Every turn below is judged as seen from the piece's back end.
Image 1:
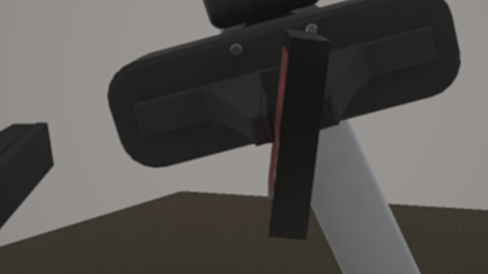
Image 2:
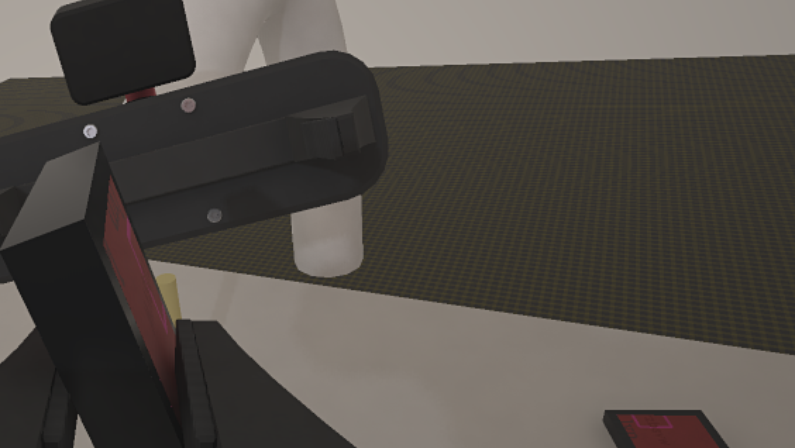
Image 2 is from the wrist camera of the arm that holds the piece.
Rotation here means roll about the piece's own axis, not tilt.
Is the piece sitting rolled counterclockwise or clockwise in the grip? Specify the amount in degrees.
counterclockwise, 21°
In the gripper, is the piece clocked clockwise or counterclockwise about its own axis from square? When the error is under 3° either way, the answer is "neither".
counterclockwise
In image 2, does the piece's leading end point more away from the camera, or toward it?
away
